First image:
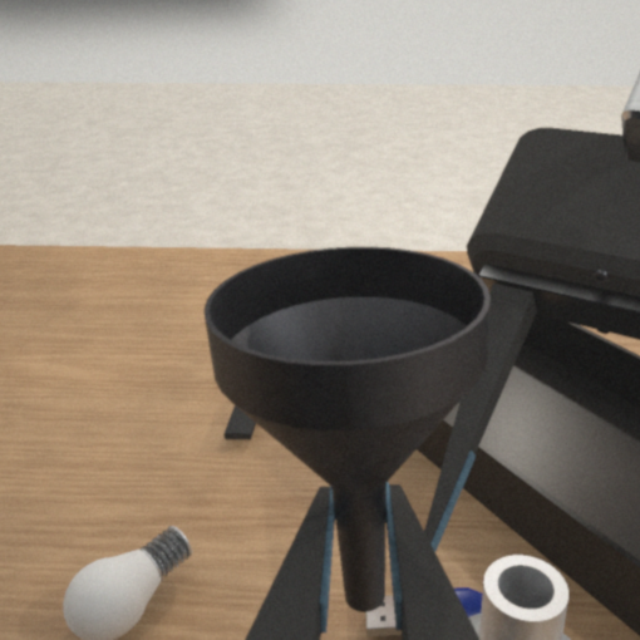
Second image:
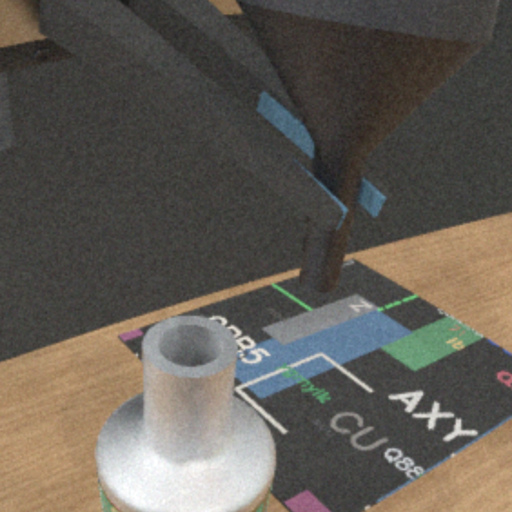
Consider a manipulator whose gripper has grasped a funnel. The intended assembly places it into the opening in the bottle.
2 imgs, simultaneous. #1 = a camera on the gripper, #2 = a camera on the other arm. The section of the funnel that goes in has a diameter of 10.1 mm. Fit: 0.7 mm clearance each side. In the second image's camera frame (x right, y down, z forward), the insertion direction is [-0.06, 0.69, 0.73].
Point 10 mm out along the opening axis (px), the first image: [530, 548]
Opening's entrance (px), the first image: [525, 586]

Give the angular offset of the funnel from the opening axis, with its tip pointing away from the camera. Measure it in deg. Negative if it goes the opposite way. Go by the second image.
-3.0

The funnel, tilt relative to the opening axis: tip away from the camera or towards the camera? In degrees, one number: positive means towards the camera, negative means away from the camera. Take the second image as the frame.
3.0

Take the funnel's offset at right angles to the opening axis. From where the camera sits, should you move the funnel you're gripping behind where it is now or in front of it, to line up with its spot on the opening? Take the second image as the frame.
In front

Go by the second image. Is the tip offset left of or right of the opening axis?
Right

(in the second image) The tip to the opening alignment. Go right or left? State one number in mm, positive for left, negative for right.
23
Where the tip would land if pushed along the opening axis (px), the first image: [365, 598]
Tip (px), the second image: [318, 282]
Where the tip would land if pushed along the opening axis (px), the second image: [317, 285]
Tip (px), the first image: [365, 594]
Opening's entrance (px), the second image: [190, 344]
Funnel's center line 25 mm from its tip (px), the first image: [359, 497]
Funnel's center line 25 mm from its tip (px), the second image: [337, 170]
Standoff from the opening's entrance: 1 mm
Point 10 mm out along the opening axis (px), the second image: [192, 299]
